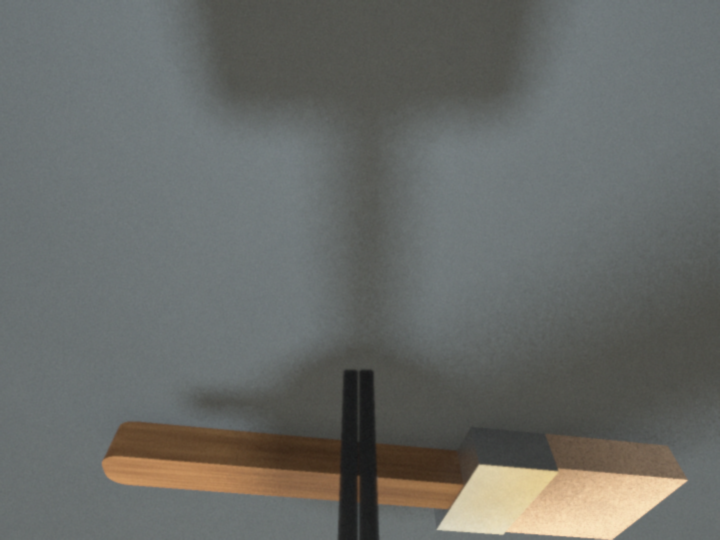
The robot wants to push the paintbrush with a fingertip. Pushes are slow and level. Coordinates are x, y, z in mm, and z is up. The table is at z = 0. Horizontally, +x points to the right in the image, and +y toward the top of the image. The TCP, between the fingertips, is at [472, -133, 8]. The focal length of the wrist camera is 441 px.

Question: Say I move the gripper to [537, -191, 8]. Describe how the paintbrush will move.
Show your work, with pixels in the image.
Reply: The push goes from [358, 381] to [545, 486].
In the image, it goes mostly right.
The center of mass is at [447, 480]. Projected to the push's height, it's at [448, 486].
The push's line passes above the center of mass.
Pushing right, above the center of mass, turns it clockwise.
Answer: It slides, and turns clockwise by about 15° (seen from above).

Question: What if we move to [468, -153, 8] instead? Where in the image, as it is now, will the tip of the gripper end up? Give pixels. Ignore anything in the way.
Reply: [343, 423]

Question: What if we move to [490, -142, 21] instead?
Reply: [428, 443]
